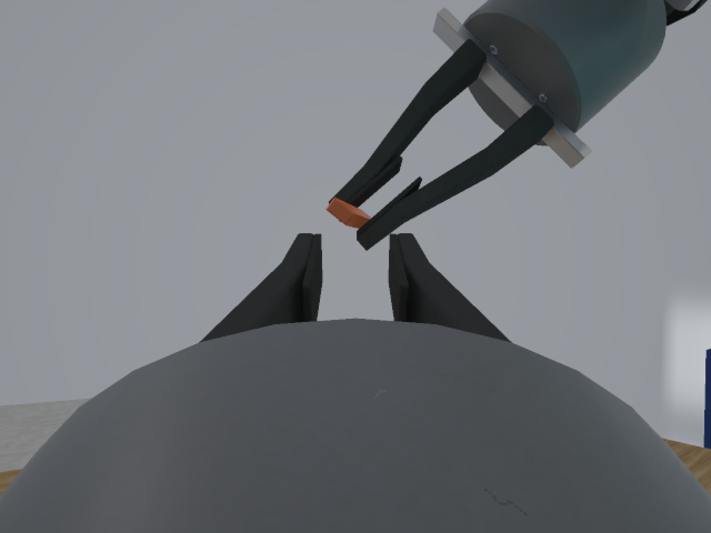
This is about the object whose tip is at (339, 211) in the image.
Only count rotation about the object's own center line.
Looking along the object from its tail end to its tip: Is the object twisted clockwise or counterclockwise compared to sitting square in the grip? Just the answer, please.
Clockwise

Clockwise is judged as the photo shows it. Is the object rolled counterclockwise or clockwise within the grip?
Counterclockwise
